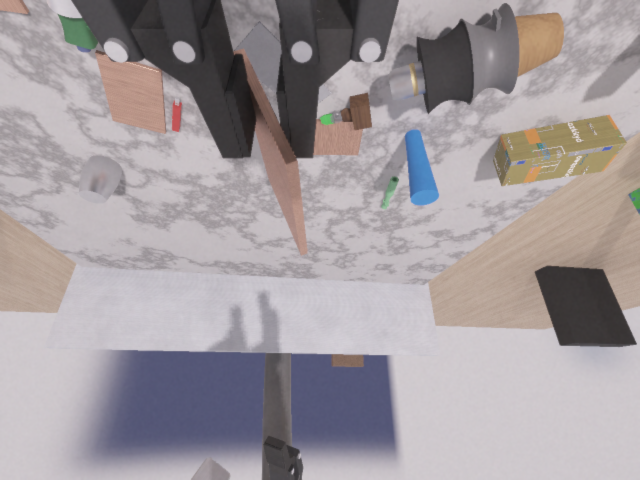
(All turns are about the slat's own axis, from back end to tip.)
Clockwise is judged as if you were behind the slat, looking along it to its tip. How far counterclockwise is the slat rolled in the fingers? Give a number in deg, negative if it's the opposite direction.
23
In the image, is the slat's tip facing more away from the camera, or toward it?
away
